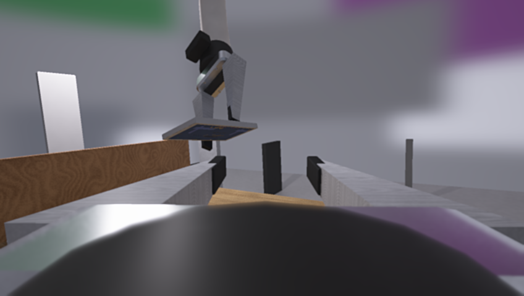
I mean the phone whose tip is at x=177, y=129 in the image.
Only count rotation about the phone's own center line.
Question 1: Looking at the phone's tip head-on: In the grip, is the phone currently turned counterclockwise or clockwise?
Clockwise
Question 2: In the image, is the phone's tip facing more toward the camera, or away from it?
Toward
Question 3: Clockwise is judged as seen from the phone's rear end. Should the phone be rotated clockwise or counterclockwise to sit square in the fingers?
Clockwise
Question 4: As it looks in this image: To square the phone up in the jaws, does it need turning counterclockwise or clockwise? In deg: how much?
17.8° counterclockwise
